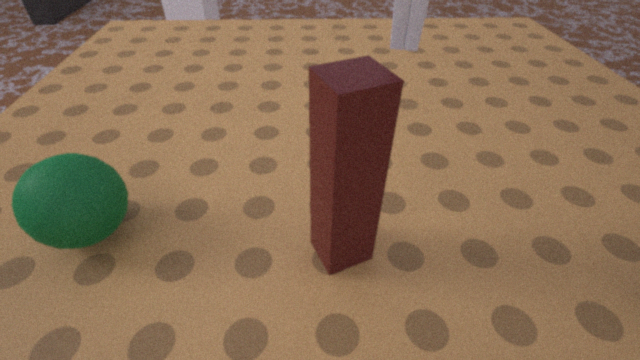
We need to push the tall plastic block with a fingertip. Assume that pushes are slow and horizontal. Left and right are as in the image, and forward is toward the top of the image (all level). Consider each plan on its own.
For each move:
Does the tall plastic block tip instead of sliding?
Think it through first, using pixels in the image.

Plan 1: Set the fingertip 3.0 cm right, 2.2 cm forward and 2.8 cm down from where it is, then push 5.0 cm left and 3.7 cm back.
Center of mass: (346, 180)
Path: (446, 85) to (353, 124)
The push is 9.1 cm up, and the edge of the base is 1.4 cm past the center of mass.
Tipping takes table friction over about 0.2, and most tables have more.
Answer: Yes.

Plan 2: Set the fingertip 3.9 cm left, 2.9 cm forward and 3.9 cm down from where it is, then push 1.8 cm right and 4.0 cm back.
Center of mass: (346, 180)
Path: (311, 97) to (350, 139)
The push is 8.0 cm up, and the edge of the base is 1.3 cm past the center of mass.
Tipping takes table friction over about 0.2, and most tables have more.
Answer: Yes.
